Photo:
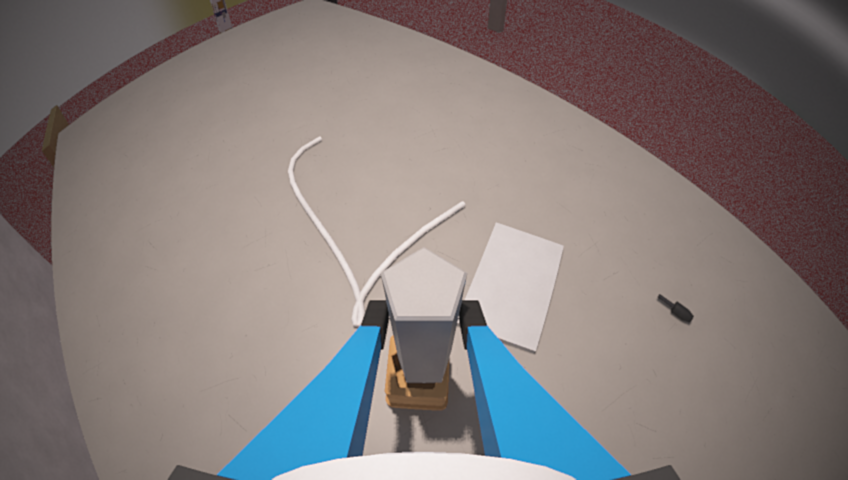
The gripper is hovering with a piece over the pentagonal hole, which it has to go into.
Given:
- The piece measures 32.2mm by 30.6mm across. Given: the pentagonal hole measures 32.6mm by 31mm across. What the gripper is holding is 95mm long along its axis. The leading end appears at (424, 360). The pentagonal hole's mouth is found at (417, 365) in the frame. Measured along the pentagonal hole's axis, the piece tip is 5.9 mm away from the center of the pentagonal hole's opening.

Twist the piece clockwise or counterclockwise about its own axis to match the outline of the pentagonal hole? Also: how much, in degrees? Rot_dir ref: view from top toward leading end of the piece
Clockwise, 3.5°
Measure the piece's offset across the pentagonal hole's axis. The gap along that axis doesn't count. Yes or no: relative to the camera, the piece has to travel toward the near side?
Yes
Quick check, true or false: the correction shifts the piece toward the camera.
True
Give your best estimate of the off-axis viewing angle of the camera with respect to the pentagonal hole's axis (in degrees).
16.1°
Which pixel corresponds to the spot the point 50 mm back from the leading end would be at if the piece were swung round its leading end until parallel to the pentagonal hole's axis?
(424, 329)
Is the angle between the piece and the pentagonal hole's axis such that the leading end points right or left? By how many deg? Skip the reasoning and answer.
0.0°
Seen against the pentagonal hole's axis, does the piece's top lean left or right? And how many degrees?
0.0°
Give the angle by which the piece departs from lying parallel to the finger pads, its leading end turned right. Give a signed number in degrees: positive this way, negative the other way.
0.0
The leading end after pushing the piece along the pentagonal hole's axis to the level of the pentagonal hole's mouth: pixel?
(424, 363)
